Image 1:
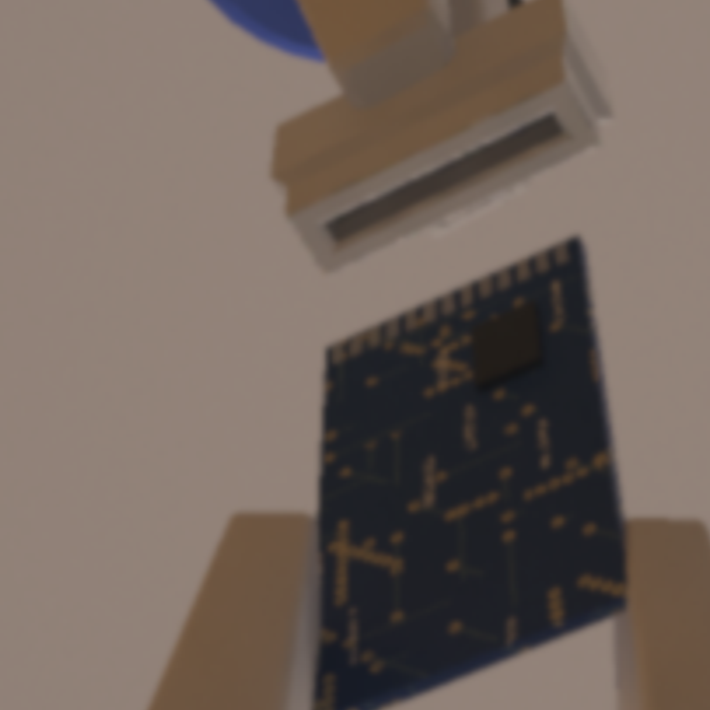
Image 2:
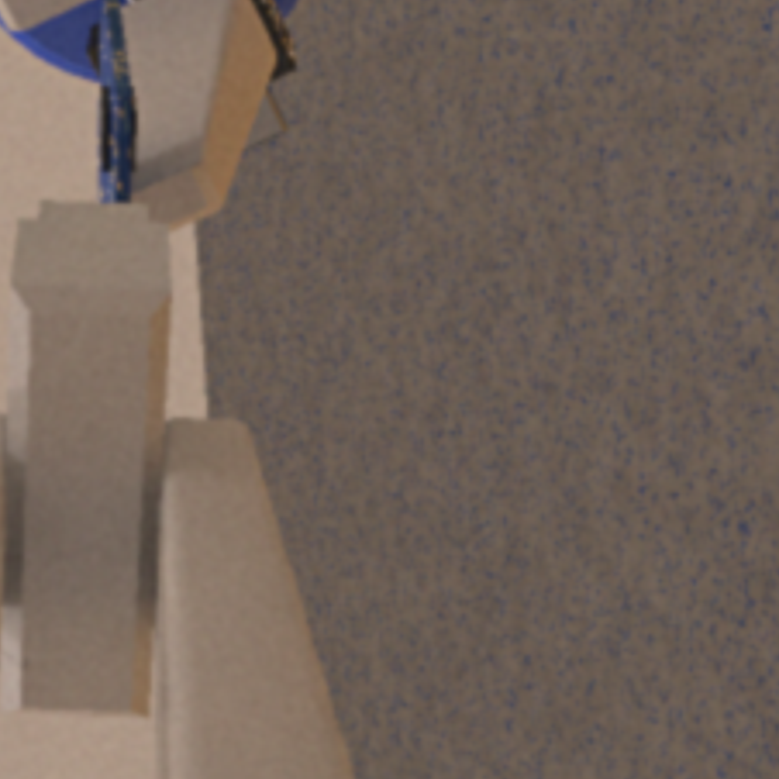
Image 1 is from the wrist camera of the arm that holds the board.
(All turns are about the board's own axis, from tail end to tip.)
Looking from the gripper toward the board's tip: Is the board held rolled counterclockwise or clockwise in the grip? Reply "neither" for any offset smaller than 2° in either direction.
Counterclockwise
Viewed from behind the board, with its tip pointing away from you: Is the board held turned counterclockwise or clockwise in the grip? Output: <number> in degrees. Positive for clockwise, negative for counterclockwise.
-28
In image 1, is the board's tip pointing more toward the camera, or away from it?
Away
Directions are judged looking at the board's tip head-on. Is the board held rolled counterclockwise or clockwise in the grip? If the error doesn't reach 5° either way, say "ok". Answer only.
Clockwise
